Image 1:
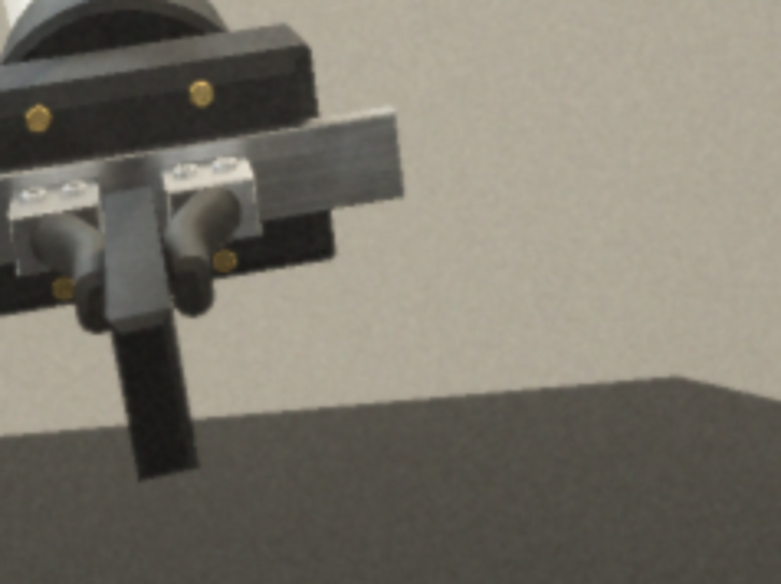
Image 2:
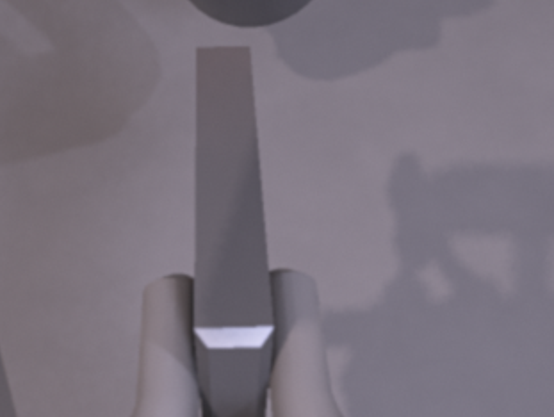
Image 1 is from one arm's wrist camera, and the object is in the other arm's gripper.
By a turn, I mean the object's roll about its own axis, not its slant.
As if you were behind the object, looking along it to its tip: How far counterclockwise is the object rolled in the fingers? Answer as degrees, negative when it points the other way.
-2
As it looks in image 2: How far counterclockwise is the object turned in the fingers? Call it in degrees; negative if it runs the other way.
-2
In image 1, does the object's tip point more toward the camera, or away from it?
Toward
